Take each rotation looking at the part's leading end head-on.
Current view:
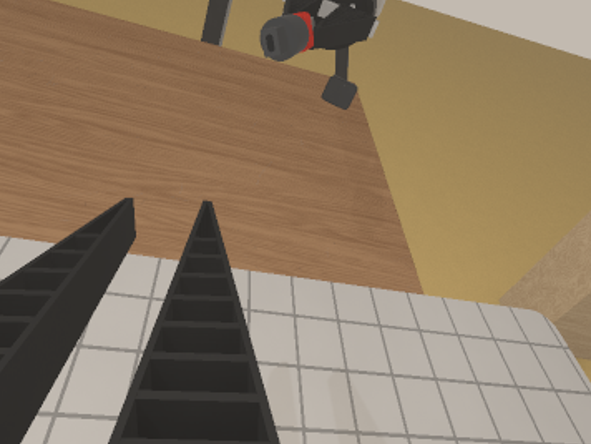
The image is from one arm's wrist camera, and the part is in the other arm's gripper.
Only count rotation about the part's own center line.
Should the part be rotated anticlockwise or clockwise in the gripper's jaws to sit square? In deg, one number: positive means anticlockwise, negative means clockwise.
-31
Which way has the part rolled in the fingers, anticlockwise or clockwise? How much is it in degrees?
Anticlockwise, 31 degrees
